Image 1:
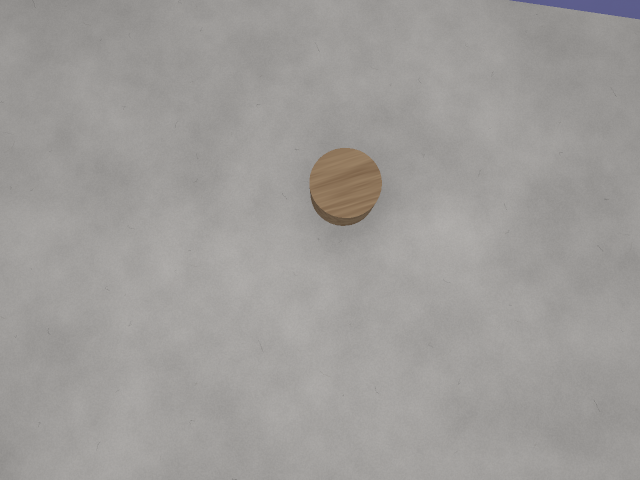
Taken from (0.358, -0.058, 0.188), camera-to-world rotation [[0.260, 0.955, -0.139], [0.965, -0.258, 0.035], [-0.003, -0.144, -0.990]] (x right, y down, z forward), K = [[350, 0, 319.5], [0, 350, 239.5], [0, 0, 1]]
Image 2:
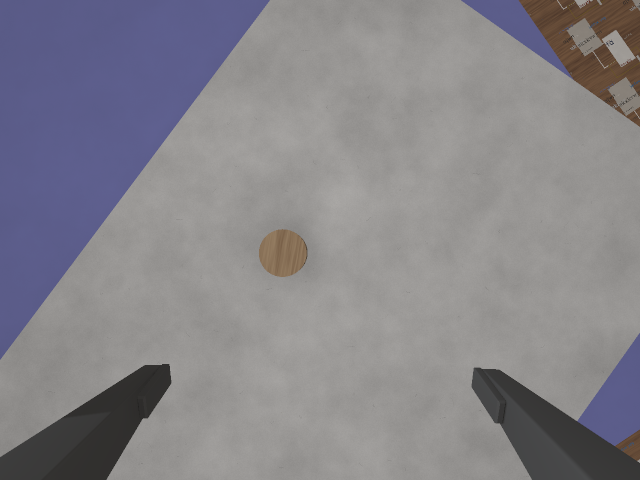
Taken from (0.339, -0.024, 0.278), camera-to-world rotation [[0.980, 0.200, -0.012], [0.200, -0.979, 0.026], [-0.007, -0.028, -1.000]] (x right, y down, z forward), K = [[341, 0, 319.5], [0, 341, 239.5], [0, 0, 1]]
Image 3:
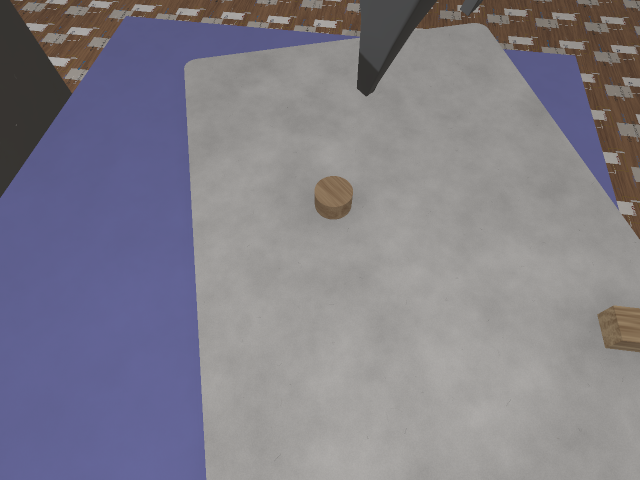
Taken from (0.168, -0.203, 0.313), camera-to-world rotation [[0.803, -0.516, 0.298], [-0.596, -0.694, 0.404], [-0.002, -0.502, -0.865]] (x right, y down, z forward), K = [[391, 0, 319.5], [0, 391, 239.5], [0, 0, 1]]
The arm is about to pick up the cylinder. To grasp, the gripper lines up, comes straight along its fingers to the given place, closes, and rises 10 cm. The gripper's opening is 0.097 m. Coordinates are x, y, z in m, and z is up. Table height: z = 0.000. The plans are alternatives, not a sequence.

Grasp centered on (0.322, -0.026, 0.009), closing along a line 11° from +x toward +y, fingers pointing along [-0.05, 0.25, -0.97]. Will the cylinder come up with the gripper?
Yes.

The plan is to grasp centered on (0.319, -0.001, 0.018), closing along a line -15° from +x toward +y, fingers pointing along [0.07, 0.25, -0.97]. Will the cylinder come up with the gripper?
No.

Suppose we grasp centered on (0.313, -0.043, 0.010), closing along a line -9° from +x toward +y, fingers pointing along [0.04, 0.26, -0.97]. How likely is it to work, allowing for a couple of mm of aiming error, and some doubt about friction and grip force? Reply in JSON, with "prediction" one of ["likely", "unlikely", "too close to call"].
{"prediction": "too close to call"}

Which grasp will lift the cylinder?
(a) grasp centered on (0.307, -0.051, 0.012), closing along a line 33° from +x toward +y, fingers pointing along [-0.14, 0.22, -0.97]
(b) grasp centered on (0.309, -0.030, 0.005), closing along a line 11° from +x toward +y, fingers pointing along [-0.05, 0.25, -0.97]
(b)

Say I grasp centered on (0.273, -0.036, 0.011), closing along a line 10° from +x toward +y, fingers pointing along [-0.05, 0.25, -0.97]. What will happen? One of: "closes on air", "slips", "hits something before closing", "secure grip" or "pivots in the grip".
hits something before closing

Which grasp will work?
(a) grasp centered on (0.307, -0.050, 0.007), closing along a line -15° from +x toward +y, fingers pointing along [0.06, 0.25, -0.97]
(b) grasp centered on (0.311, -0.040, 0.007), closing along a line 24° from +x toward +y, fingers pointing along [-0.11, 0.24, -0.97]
(b)

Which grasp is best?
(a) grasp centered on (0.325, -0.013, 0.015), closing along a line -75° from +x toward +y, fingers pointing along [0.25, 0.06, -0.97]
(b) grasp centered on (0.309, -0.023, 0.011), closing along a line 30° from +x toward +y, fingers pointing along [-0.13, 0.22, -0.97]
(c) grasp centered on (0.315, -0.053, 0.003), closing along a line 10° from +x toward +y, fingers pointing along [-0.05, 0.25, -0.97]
(b)

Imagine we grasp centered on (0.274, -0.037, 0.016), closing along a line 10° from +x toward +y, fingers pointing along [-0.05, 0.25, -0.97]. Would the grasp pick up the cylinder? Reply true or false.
false
